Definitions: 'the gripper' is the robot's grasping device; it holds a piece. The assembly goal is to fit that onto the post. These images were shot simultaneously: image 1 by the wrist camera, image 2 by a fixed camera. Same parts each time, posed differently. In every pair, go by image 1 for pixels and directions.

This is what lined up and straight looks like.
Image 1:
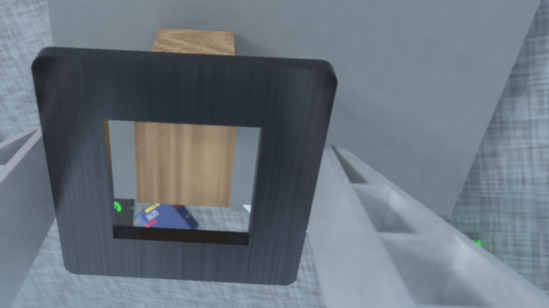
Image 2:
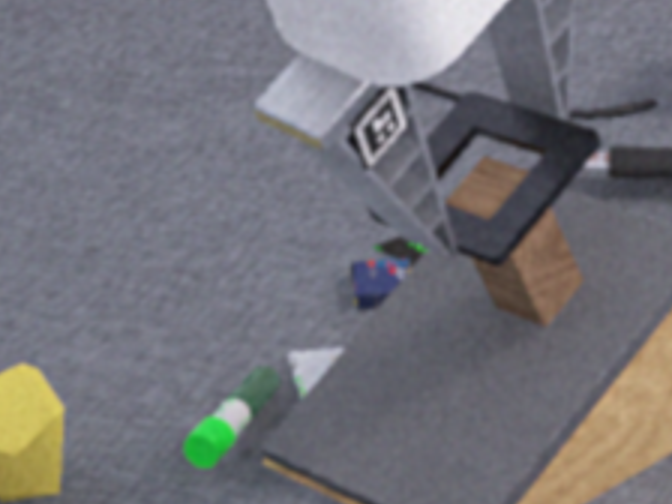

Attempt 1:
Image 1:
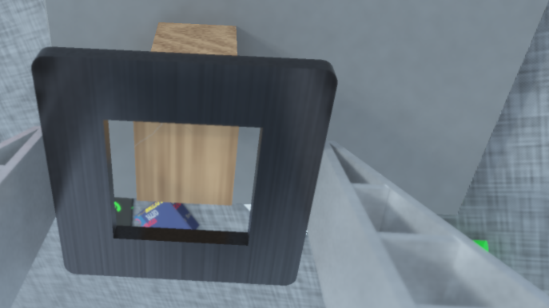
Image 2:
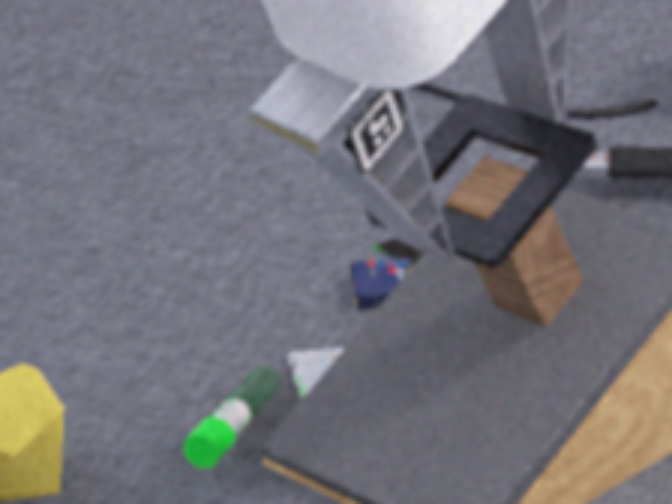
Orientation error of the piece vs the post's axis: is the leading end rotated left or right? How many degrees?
0°
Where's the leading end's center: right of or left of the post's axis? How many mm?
left, 0.2 mm
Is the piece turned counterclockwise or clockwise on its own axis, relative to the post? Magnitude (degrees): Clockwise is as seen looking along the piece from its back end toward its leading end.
0°
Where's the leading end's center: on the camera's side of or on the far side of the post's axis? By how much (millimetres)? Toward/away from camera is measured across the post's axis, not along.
far side, 2.6 mm
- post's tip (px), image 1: [185, 163]
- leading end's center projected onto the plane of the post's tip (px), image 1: [183, 174]
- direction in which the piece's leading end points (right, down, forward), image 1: [0.04, -0.63, 0.78]

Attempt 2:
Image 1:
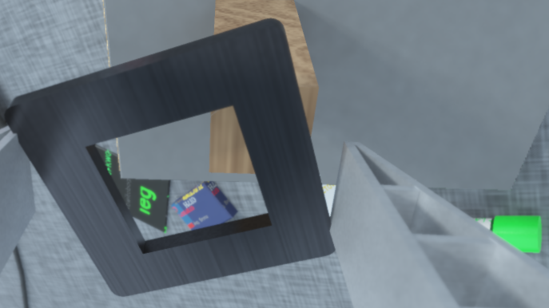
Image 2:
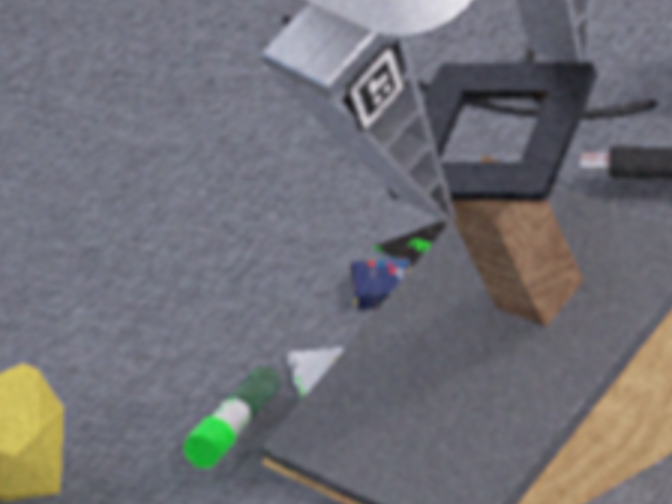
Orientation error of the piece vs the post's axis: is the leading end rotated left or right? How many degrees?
0°
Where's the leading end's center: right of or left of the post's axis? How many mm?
left, 14.3 mm
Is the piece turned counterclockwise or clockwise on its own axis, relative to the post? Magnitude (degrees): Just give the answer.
counterclockwise, 19°
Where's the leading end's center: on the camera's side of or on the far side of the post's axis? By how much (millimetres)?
far side, 7.0 mm
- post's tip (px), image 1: [260, 132]
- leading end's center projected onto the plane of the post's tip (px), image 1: [185, 162]
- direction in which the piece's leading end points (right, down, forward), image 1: [0.04, -0.63, 0.78]
